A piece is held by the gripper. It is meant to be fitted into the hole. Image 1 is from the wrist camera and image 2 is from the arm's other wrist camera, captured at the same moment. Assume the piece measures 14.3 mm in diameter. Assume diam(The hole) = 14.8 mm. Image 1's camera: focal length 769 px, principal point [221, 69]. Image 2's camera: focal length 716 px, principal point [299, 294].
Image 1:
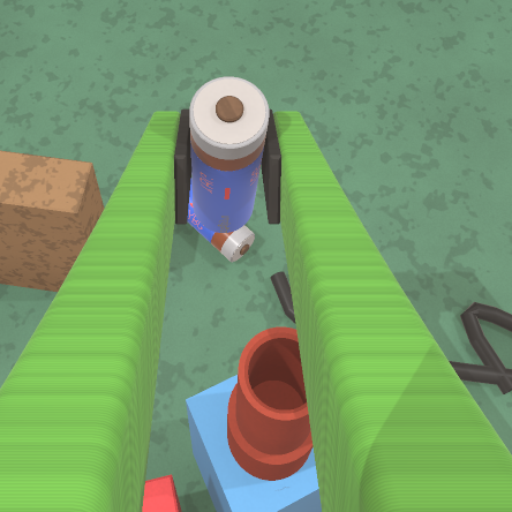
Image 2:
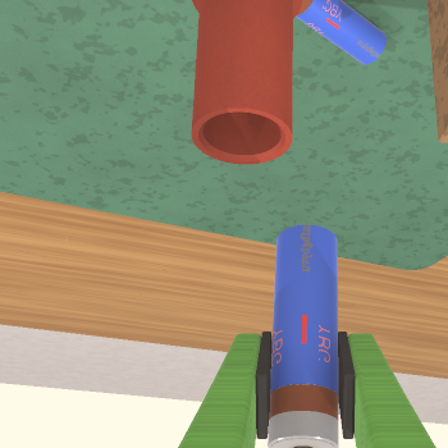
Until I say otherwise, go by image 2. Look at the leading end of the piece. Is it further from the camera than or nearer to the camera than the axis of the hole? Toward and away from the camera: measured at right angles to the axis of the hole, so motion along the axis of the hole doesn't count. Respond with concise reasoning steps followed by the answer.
Image 2: tip at [307, 240], hole at [242, 138]
Image 1: tip at [223, 203], hole at [283, 371]
Let g be the gap along the axis, d the offset away from image 2's camera, and s the offset to the right in image 2
s ≈ 13.8 mm
In image 2 it looks 22.8 mm out along the axis: 0.84 g + 0.55 d - 0.03 s = 22.8
In image 1 it looks 32.2 mm out along the axis: 0.28 g + 0.93 d - 0.22 s = 32.2
Solving: g = 3.5 mm, d = 36.8 mm
So: further

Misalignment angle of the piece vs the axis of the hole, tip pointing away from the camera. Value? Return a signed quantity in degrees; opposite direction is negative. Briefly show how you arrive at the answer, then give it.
If it were straight, the piece would be seen about 65° from end-on
It's seen about 56° from end-on
Its tail end leans 65 - 56 = 9° nearer to the camera, so its tip points further from the camera
So: 9

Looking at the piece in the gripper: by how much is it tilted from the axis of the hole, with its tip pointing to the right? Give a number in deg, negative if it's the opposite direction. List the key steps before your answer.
Tip at [307, 240]
30 mm back along its center line: [304, 357]
If it were straight, that would be at [307, 364]
The difference has a component of 3.4 px to the left
At about 4.61 px/mm, that's 3.4 / 4.61 = 0.7 mm
Its tail end leans asin(0.7 / 30) = 1° that way, so its tip points to the right
So: 1
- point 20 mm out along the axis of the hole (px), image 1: [290, 340]
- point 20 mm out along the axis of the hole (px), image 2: [238, 234]
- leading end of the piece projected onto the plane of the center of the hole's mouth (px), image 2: [307, 226]
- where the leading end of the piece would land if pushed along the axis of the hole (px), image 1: [223, 211]

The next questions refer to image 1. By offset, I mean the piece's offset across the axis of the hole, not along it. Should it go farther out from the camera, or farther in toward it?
Farther in toward the camera, 35.6 mm.

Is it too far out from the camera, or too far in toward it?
Too far out from the camera, 35.6 mm.

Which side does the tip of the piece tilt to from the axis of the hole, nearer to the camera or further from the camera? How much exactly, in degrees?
further, 8 degrees

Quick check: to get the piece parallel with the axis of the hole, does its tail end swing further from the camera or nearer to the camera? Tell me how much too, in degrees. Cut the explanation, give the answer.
further, 8 degrees
